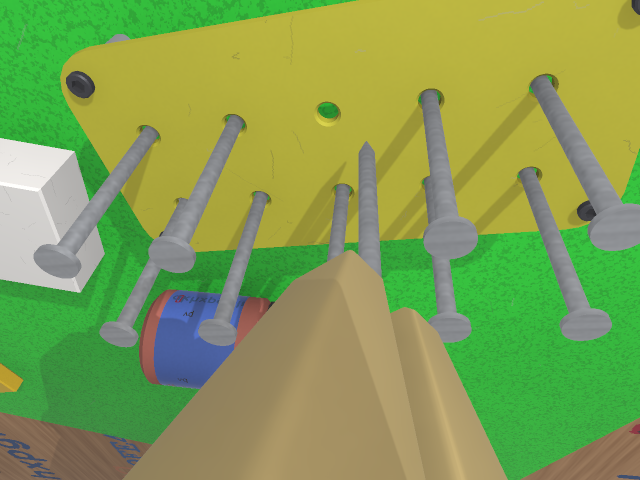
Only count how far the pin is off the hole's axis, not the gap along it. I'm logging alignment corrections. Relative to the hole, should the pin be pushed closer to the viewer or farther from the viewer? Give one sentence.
It should be pushed closer to the viewer.

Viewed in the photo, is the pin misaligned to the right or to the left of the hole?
Right

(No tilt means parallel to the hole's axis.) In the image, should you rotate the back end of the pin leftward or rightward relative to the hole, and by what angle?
Leftward, 2°

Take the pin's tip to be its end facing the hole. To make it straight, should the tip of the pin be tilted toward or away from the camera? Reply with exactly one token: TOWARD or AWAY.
TOWARD
